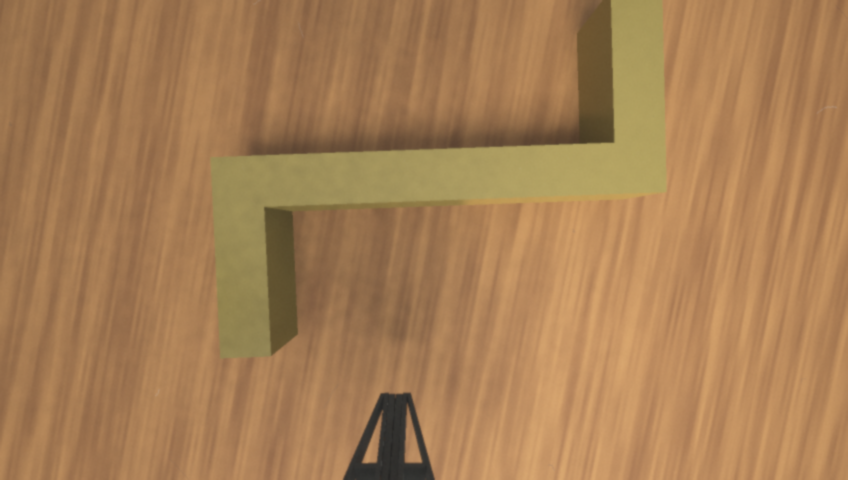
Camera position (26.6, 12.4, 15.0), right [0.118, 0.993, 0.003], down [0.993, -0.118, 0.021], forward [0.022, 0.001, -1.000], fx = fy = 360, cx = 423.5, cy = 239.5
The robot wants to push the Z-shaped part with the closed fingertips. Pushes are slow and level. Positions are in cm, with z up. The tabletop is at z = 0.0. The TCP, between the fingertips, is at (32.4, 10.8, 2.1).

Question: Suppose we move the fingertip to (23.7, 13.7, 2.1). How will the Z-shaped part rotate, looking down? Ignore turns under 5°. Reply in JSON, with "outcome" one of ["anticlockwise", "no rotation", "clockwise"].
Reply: {"outcome": "no rotation"}

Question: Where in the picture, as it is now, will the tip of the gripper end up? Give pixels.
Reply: (448, 148)

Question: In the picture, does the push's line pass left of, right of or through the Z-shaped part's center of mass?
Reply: Through it
